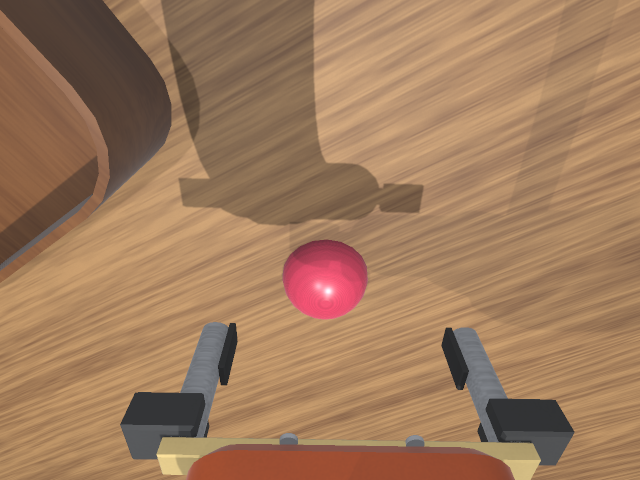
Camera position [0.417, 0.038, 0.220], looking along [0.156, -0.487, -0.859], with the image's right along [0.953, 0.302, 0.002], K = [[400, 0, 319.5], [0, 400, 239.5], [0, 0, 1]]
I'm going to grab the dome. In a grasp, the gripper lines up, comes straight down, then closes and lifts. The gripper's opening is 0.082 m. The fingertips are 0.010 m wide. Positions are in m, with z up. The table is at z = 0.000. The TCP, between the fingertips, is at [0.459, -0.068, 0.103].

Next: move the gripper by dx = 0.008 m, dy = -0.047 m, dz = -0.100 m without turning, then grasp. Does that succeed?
Yes.

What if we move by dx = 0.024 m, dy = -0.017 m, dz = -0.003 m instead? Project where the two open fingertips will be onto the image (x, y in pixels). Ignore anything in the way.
[286, 367] and [474, 370]

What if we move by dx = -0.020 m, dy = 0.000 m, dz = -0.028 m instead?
[205, 277] and [387, 281]
